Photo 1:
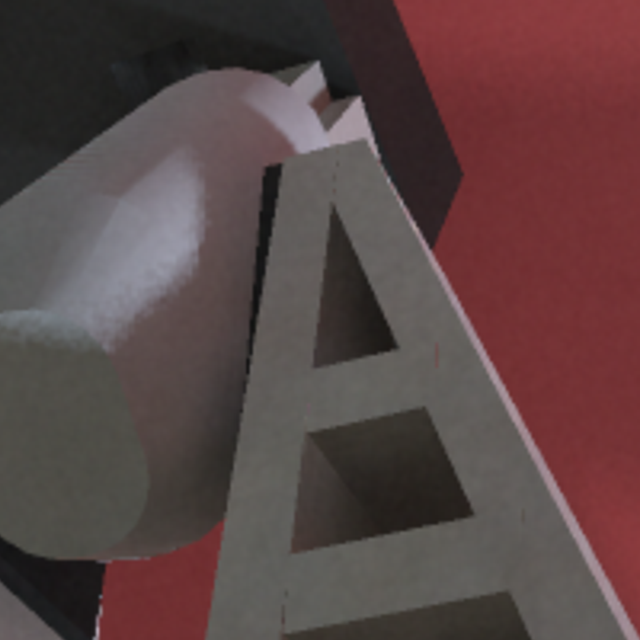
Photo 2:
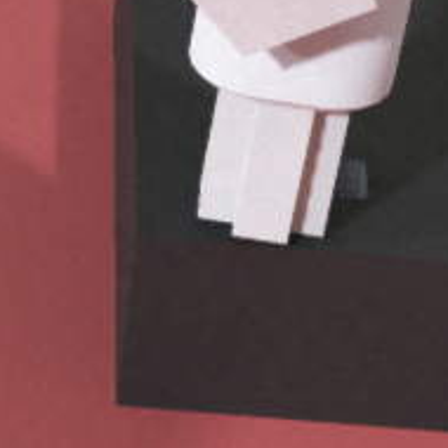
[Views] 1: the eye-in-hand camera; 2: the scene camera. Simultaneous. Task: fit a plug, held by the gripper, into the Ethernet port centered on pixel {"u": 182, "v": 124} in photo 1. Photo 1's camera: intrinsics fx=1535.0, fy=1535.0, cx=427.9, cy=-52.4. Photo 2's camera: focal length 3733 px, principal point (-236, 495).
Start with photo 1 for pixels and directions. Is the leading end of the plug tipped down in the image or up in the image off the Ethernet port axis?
Down
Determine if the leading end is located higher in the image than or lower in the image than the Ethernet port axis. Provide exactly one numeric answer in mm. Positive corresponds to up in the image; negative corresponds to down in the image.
-0.9
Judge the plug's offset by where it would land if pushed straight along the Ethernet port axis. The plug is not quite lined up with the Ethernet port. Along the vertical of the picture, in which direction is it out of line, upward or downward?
Downward
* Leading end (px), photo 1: (301, 144)
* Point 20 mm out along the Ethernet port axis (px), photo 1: (82, 221)
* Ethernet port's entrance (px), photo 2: (302, 174)
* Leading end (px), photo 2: (260, 210)
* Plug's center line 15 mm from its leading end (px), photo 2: (289, 71)
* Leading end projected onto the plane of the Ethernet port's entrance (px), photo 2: (260, 215)
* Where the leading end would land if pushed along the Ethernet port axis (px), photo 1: (303, 142)
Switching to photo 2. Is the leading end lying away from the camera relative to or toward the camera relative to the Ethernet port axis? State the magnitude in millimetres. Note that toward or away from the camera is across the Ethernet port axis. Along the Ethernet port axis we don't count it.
Toward, 8.7 mm
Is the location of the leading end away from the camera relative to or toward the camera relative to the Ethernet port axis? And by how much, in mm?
Toward, 8.7 mm
